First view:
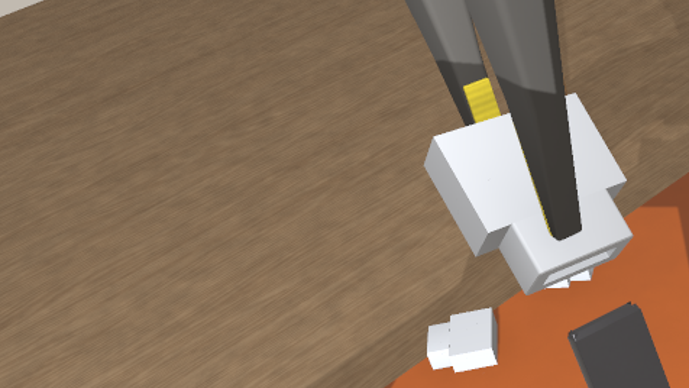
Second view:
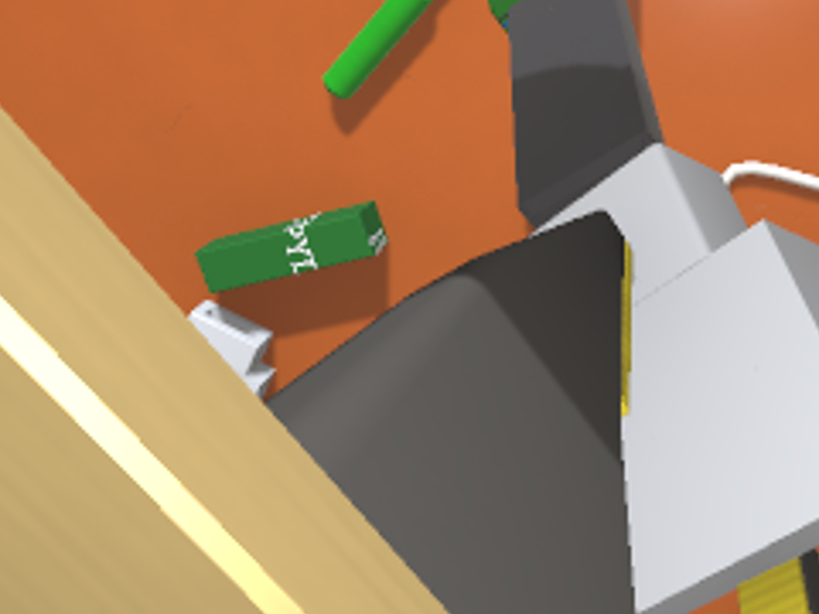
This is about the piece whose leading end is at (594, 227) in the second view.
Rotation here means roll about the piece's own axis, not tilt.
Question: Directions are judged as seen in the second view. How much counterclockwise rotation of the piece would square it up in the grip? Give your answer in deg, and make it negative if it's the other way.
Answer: -12
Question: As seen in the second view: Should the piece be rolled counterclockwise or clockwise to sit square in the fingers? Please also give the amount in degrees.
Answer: clockwise, 12 degrees
